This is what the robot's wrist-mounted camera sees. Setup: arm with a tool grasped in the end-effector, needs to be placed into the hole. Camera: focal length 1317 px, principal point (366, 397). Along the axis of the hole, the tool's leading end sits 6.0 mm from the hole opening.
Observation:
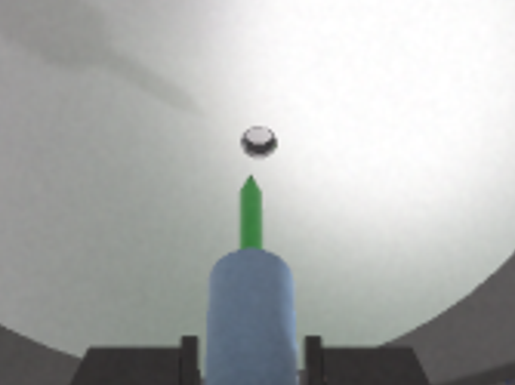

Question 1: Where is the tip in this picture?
(250, 176)

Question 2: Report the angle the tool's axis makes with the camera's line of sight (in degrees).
32°

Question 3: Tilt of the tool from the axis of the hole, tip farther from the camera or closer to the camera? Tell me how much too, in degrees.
0°

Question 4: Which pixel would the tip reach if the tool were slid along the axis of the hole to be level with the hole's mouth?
(250, 142)

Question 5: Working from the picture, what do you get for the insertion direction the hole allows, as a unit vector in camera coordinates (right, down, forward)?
[-0.07, -0.66, 0.75]

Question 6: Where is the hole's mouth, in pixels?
(259, 142)

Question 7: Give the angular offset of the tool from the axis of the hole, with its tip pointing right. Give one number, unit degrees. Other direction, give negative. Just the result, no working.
0

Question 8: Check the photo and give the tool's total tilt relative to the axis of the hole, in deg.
0°
